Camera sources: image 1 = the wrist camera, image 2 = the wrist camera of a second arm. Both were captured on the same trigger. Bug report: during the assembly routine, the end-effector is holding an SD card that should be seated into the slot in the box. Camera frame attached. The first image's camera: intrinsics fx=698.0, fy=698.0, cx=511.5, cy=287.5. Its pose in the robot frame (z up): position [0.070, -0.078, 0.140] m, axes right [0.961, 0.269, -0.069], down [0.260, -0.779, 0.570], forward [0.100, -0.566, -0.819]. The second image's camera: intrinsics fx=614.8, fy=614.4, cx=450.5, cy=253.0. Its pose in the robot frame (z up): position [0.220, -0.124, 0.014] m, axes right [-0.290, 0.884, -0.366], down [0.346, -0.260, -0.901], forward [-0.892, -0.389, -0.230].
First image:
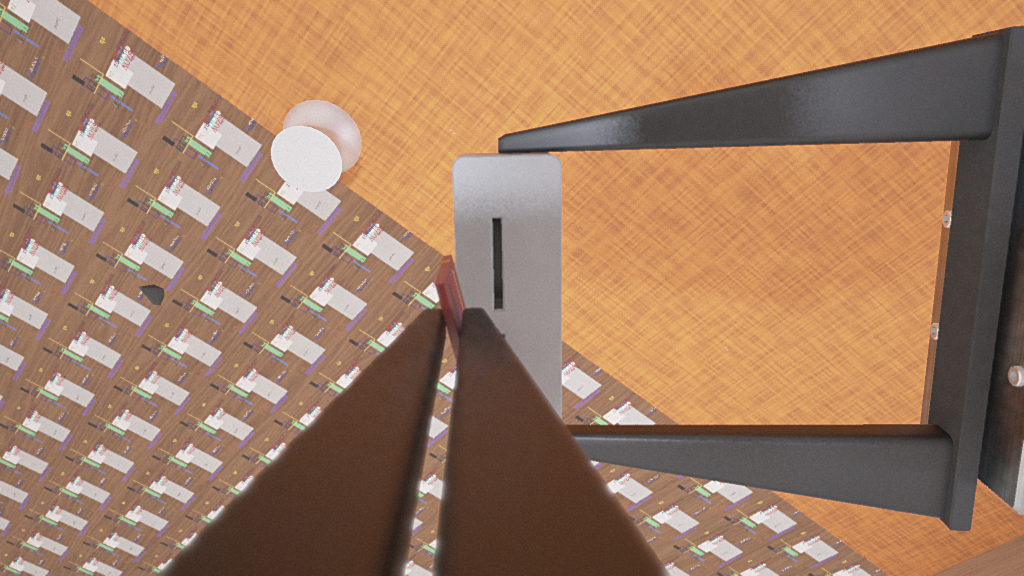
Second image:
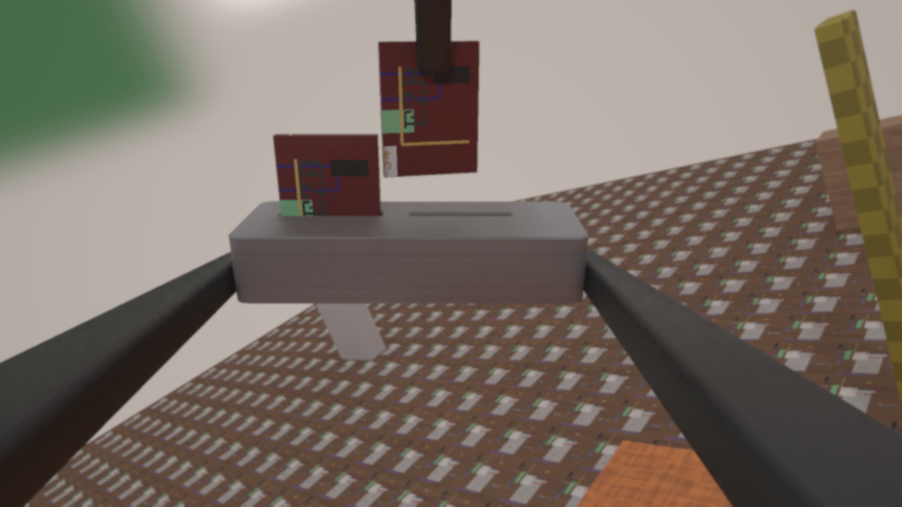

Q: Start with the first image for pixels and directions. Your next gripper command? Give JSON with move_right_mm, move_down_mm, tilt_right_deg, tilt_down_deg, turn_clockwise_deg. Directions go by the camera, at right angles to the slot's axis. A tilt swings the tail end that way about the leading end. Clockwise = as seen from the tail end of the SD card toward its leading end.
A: {"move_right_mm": 9.8, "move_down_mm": -7.7, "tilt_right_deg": 0, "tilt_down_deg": 0, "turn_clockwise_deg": 13}

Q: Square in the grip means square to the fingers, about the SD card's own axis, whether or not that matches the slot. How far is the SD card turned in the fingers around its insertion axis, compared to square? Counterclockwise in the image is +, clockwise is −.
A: 13°

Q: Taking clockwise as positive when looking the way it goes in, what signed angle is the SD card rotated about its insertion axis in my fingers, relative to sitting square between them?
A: -13°
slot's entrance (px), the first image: (497, 264)
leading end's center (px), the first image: (459, 300)
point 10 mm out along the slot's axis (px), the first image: (498, 272)
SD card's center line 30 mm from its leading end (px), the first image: (454, 335)
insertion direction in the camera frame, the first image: [-0.04, -0.23, 0.97]
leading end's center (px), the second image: (430, 174)
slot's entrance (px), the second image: (460, 213)
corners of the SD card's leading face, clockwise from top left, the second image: (383, 175), (475, 171), (477, 172), (384, 177)
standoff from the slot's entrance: 7.4 mm
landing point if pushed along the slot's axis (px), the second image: (431, 202)
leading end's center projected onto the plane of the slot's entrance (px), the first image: (460, 293)
